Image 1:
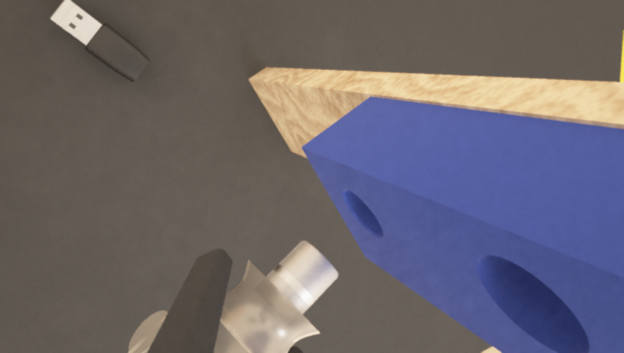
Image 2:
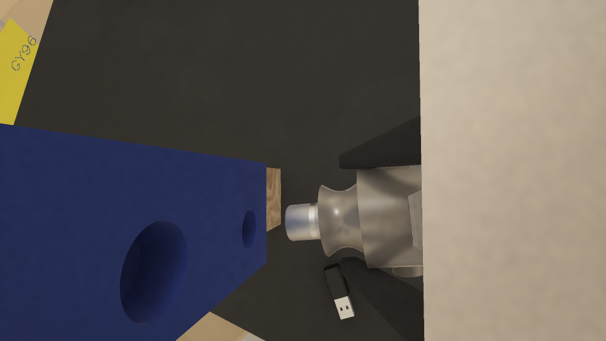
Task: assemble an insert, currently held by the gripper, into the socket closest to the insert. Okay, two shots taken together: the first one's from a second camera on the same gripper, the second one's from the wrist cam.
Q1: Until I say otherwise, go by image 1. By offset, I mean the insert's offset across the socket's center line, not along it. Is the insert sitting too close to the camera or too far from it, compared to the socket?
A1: Too far
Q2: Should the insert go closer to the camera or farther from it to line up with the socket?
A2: Closer
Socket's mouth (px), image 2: [250, 229]
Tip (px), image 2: [290, 222]
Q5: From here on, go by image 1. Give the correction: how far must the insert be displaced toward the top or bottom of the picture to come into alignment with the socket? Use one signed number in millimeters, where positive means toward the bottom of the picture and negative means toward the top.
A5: -1.6 mm
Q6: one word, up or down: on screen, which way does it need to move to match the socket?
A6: up
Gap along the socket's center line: 11.8 mm
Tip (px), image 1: [320, 257]
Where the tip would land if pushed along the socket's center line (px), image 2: [250, 221]
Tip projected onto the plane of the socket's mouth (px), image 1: [365, 220]
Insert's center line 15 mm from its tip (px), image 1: [265, 314]
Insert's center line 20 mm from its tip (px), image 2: [362, 217]
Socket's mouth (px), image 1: [362, 213]
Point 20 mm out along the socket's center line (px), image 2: [319, 231]
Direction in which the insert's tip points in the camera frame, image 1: [0.70, -0.68, 0.22]
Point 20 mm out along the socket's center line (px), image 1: [282, 277]
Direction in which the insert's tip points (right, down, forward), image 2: [-0.96, 0.12, 0.25]
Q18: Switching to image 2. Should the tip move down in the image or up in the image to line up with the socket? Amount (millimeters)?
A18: 2.0 mm down
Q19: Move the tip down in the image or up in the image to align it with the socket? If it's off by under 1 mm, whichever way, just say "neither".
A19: Down
